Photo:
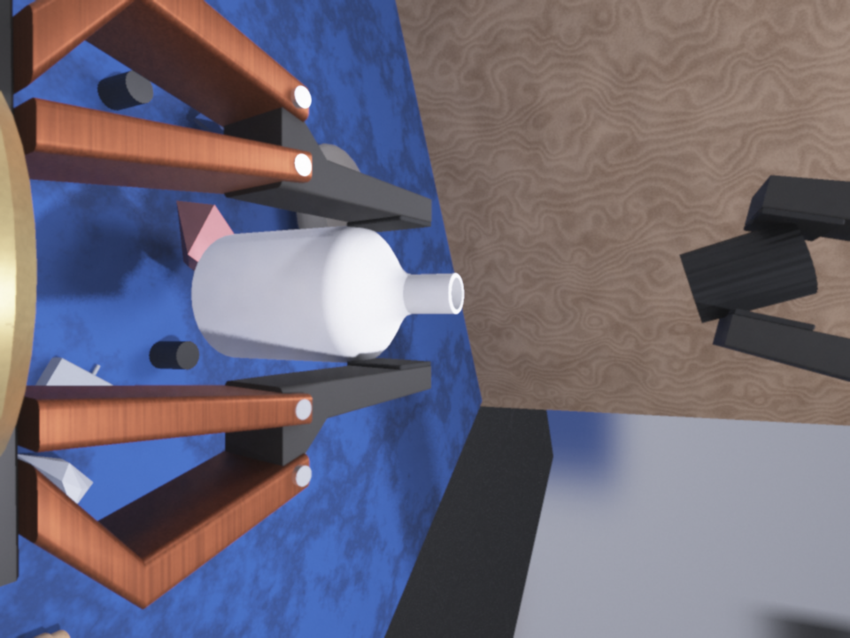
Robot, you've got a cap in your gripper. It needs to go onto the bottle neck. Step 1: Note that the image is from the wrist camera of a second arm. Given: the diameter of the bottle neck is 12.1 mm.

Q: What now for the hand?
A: Tilt the cap's back end 17° toward the bottom of the picture, pivoting on its leading end. Move the cap 1.4 mm away from the viewer. Then slide it straight on.
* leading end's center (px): (690, 288)
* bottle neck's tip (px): (456, 293)
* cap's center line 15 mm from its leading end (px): (757, 269)
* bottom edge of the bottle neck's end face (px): (457, 313)
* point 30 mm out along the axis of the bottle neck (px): (557, 292)
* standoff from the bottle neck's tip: 63.0 mm
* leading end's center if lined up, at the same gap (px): (690, 290)
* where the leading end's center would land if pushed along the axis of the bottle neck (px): (455, 291)
